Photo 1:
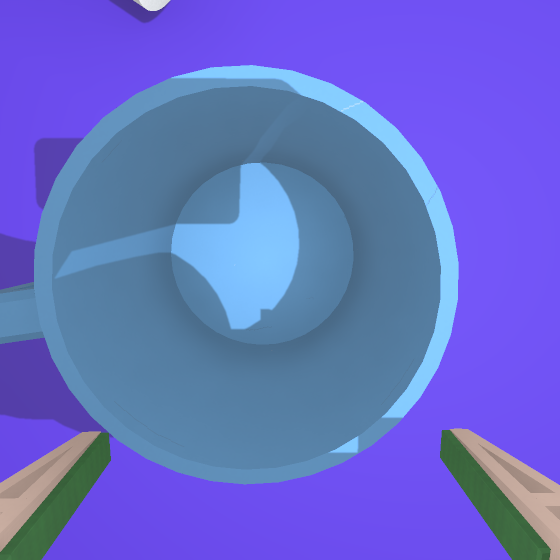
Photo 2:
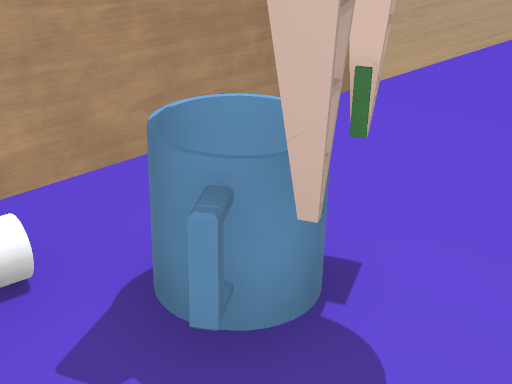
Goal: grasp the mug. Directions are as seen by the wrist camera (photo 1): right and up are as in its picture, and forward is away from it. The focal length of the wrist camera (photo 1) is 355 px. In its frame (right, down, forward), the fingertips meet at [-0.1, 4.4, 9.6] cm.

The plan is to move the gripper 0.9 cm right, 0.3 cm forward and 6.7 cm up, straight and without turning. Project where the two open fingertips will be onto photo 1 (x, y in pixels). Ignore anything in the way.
[149, 199] and [468, 199]

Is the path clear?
No

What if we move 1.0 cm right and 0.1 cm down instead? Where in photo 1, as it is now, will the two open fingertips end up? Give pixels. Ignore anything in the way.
[146, 449] and [475, 446]

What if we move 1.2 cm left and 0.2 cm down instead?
[64, 452] and [394, 449]

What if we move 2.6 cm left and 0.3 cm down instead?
[13, 456] and [343, 453]

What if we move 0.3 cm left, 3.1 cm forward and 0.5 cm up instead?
[144, 391] and [393, 390]
